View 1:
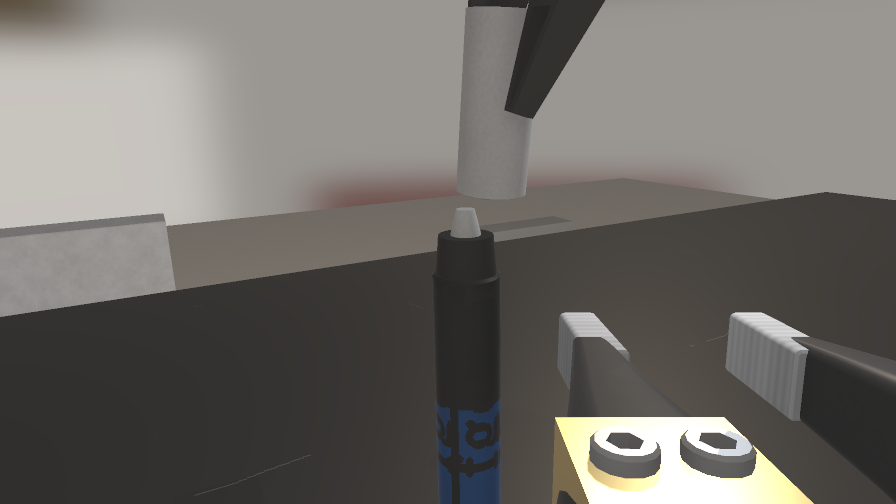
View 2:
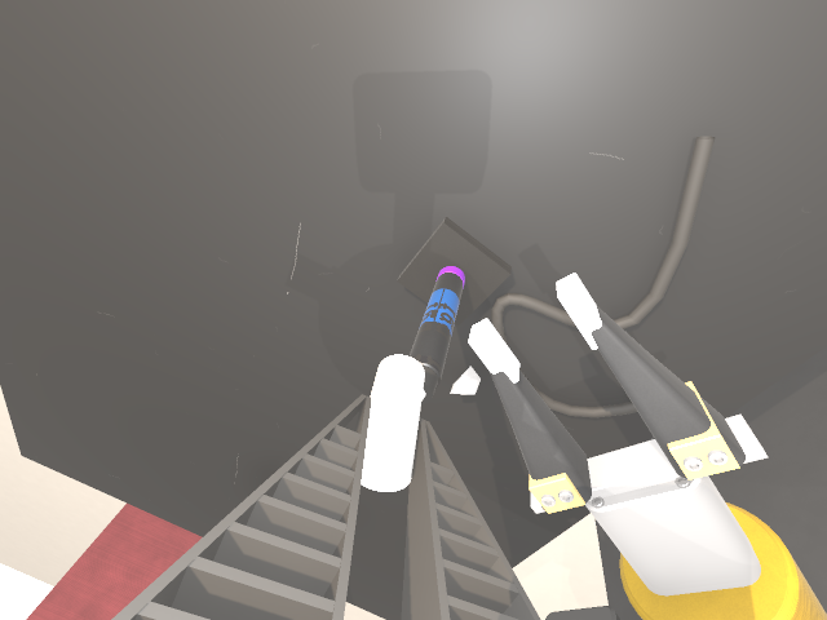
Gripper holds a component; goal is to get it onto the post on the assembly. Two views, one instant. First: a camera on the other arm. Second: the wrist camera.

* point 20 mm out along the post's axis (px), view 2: (400,447)
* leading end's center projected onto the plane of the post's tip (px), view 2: (402,370)
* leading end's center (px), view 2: (401,372)
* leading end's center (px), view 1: (490,192)
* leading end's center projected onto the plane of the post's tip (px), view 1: (490,197)
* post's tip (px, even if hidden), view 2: (413,403)
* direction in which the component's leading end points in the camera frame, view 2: [0.12, -0.55, 0.83]
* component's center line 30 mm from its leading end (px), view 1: (500,58)
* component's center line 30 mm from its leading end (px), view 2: (386,443)
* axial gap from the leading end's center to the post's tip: 1.2 mm
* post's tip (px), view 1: (465,208)
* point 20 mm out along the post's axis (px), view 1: (464,112)
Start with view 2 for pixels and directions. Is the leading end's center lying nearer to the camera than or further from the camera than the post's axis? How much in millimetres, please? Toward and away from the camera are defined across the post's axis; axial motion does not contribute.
nearer, 13.9 mm
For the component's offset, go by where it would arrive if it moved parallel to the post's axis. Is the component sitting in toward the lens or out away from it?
in
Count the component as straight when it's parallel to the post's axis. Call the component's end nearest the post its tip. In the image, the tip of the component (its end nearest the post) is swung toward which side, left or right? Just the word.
left
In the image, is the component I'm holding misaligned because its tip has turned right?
No
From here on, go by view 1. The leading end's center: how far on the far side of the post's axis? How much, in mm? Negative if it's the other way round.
14.8
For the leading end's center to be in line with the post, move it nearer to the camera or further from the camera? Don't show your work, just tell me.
nearer
